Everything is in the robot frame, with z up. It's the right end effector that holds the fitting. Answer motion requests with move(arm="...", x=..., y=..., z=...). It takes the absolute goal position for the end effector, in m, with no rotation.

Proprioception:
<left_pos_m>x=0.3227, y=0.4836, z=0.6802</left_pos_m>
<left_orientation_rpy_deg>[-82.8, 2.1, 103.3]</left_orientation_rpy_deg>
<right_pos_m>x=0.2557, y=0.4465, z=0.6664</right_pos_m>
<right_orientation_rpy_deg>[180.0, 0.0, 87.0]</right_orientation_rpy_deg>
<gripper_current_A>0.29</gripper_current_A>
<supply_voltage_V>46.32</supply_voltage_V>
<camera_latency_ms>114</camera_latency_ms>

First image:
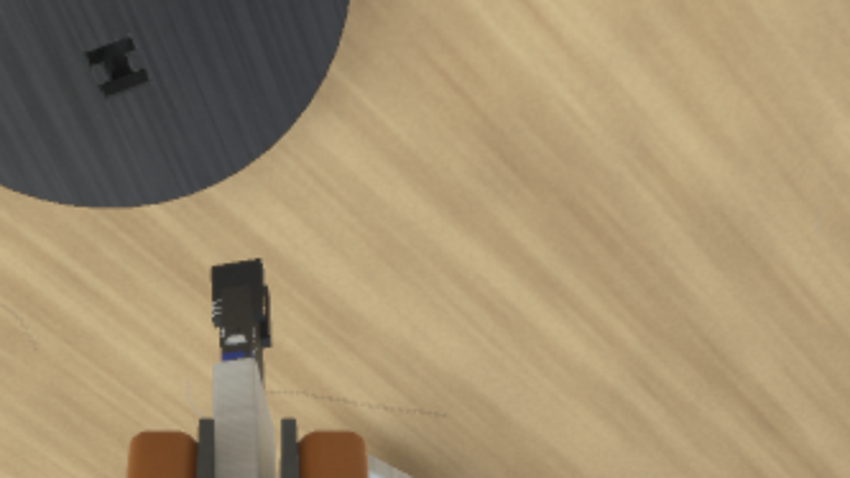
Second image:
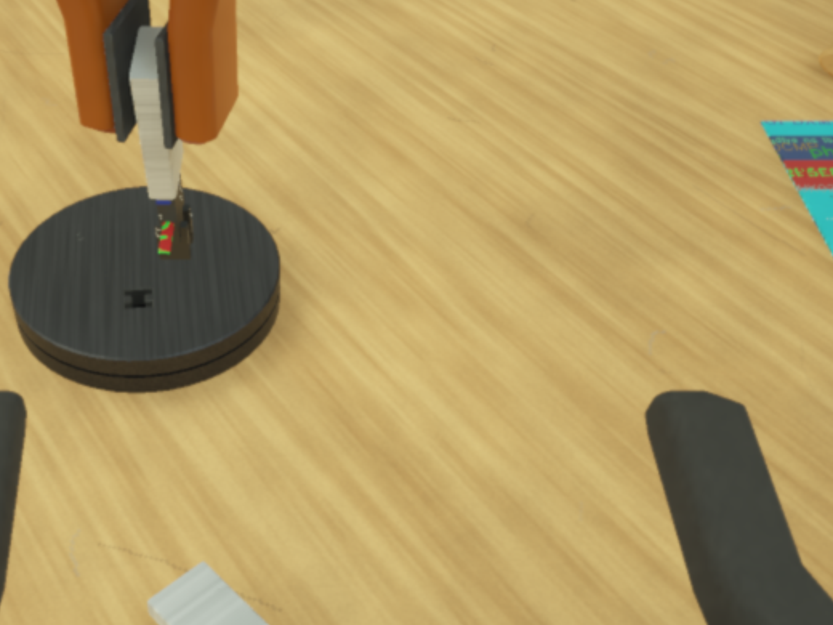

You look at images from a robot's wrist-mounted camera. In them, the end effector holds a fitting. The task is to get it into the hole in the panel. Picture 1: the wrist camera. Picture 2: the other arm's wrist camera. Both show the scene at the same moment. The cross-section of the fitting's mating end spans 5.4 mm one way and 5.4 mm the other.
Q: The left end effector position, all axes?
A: x=0.3227, y=0.4836, z=0.6802
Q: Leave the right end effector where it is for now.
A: move(arm="right", x=0.2557, y=0.4465, z=0.6664)
